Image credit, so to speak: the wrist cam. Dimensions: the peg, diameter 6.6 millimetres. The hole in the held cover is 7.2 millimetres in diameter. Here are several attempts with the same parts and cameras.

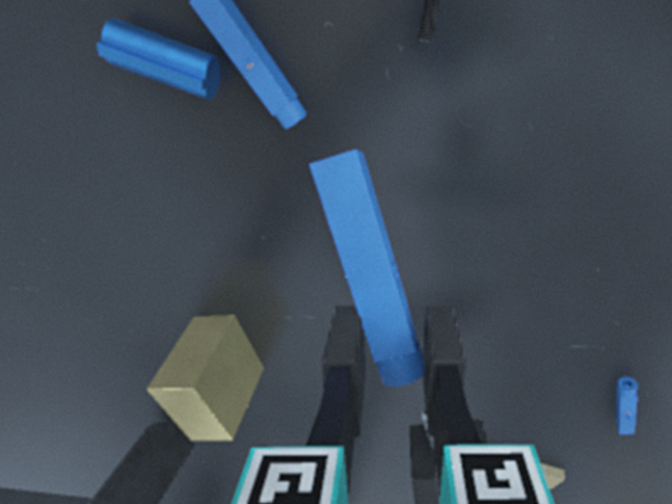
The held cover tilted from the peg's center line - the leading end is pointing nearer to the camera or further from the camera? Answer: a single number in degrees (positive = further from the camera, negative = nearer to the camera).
-17

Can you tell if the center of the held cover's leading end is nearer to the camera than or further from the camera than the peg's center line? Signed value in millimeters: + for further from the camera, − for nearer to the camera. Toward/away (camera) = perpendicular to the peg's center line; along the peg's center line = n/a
-1.8
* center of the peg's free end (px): [430, 411]
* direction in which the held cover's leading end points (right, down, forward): [0.27, 0.92, 0.28]
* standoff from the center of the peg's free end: 19.3 mm

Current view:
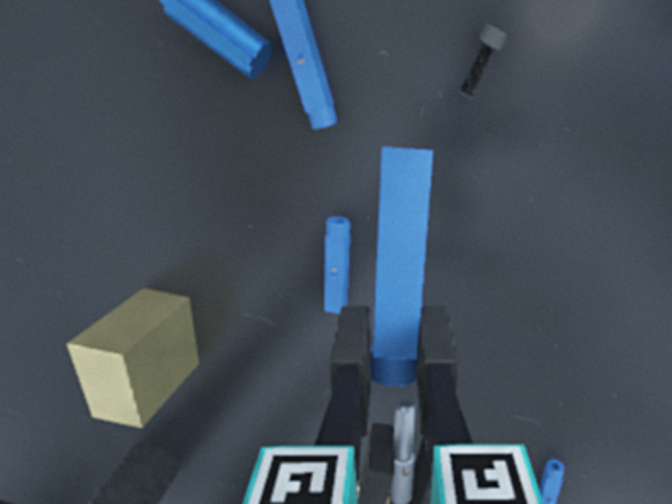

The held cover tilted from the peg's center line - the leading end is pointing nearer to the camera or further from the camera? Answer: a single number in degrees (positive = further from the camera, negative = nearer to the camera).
-7

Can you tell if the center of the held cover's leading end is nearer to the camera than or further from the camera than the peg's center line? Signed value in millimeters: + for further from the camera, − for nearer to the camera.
-3.8
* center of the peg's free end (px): [405, 404]
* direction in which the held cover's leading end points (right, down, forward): [-0.07, 0.95, 0.32]
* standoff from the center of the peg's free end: 12.4 mm

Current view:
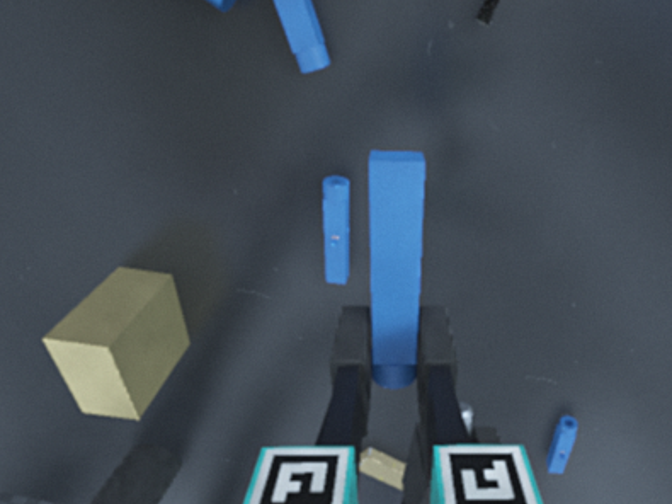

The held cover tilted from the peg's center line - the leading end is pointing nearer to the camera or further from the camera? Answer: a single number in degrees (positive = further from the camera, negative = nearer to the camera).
-1

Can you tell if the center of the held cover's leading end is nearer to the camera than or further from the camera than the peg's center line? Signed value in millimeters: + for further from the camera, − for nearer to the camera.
12.9
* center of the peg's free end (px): [460, 407]
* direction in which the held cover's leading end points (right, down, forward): [-0.03, 0.85, 0.52]
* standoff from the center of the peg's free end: 0.2 mm

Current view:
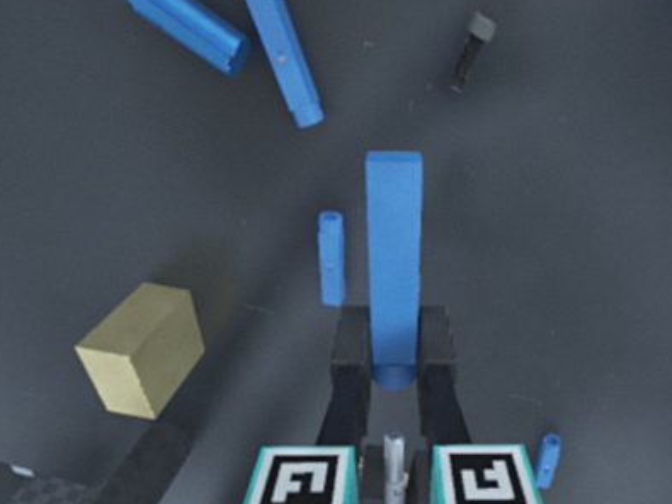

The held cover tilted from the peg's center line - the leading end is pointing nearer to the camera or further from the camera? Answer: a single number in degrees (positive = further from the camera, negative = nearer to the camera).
0

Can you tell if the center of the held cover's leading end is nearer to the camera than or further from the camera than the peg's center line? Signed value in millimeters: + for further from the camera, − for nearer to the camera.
0.0
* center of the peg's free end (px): [394, 435]
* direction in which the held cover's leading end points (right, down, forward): [-0.02, 0.85, 0.53]
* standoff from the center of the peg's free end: 26.3 mm
